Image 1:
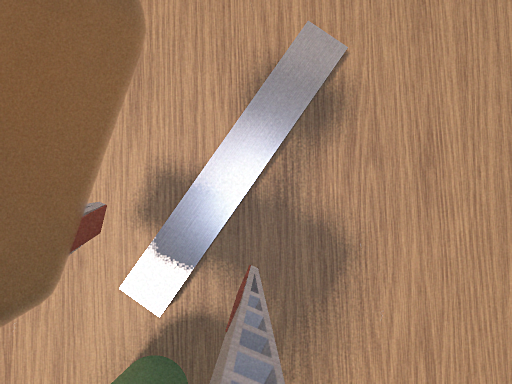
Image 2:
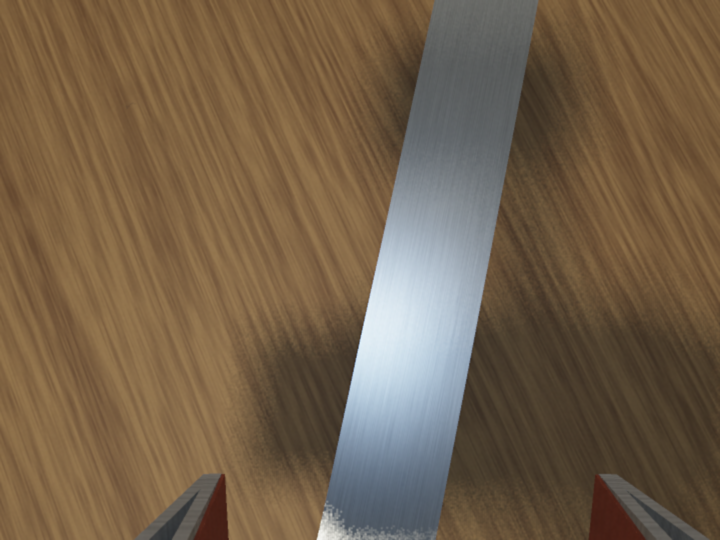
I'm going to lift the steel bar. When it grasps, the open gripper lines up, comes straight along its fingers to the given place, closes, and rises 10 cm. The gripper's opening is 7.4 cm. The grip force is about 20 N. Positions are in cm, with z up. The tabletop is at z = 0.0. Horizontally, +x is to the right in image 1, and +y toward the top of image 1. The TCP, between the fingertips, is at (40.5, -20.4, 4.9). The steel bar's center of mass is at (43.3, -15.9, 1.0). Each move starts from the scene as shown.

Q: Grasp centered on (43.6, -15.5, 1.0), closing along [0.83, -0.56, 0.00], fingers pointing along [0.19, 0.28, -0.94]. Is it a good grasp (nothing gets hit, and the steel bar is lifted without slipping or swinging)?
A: Yes.

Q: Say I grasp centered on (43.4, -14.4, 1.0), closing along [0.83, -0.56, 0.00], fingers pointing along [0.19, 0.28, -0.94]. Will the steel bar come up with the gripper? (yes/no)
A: yes

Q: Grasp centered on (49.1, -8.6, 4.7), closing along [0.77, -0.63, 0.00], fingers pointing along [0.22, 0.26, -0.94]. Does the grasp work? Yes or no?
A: No

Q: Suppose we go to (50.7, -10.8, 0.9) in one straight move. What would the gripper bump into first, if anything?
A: The steel bar

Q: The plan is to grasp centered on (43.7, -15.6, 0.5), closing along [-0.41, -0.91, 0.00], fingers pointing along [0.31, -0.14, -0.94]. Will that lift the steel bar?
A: No

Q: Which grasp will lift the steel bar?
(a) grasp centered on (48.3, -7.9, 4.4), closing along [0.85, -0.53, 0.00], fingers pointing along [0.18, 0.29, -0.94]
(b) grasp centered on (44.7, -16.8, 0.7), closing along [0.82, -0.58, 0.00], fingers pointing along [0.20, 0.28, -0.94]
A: (b)

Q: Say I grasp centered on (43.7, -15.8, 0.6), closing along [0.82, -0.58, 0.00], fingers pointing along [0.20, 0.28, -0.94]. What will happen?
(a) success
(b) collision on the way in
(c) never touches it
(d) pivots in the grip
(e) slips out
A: a

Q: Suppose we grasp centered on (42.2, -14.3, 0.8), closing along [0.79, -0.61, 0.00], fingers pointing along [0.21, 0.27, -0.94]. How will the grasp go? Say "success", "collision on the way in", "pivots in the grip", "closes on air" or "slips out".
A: success

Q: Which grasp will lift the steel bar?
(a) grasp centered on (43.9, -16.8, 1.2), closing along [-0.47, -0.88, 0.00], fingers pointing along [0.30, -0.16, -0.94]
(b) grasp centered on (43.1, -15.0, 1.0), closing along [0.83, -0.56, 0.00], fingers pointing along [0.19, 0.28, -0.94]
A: (b)
